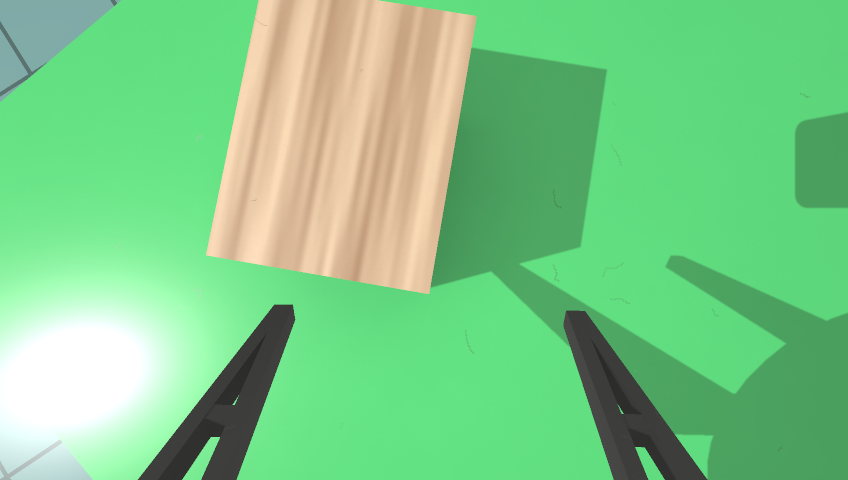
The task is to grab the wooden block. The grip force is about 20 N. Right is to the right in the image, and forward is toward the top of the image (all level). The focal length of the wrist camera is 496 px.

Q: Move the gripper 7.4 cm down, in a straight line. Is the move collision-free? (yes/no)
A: no

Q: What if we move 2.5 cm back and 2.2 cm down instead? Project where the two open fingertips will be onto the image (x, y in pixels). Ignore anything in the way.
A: (316, 405) and (542, 410)

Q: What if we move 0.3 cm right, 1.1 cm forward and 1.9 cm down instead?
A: (327, 264) and (555, 269)

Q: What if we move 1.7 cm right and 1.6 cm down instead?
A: (381, 306) and (616, 311)

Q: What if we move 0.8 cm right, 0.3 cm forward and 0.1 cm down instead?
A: (332, 299) and (599, 304)

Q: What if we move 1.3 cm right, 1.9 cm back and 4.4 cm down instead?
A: (375, 367) and (568, 372)

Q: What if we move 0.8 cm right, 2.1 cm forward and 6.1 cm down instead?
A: (367, 236) and (537, 239)
